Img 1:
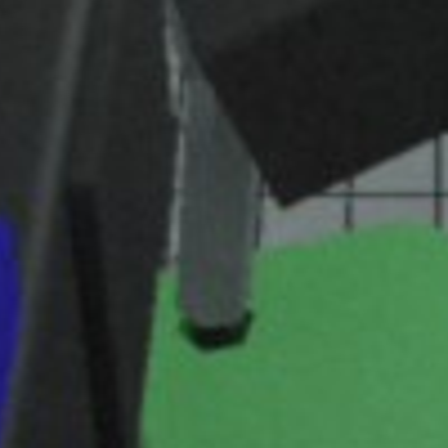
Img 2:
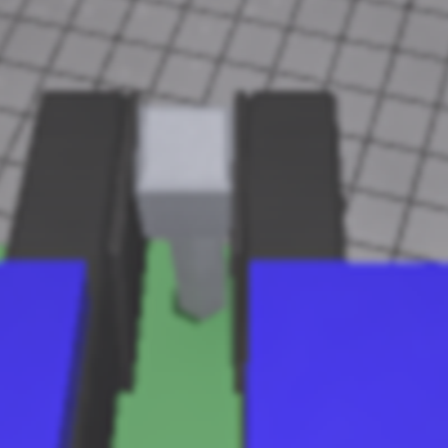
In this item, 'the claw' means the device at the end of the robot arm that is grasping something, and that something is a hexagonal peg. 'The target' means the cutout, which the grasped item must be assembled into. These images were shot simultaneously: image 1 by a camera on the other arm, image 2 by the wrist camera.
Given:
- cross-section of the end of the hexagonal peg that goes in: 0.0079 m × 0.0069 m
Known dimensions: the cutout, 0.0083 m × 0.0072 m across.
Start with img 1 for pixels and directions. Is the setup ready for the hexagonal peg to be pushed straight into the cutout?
No. Swing the hexagonal peg's rear end 5 degrees left and 5 degrees towards the camera, pivoting on its tip. Shift the hexagonal peg 1.2 mm towards the camera. Then slide it straight in.
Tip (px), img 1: [212, 304]
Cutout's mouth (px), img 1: [215, 322]
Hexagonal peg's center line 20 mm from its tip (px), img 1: [222, 158]
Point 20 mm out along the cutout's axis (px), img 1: [207, 189]
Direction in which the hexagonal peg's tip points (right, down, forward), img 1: [-0.11, 0.79, 0.60]
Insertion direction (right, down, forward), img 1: [-0.03, 0.73, 0.68]
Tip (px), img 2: [203, 295]
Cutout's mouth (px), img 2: [196, 300]
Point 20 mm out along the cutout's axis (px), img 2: [180, 235]
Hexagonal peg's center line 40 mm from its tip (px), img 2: [189, 180]
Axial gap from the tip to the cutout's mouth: 1.4 mm
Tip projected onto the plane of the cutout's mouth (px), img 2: [204, 300]
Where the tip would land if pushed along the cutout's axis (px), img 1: [213, 314]
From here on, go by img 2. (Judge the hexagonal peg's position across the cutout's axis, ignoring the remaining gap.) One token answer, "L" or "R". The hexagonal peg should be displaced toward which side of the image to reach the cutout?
L
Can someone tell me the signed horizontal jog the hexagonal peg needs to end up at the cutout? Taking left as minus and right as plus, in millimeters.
-1.2 mm
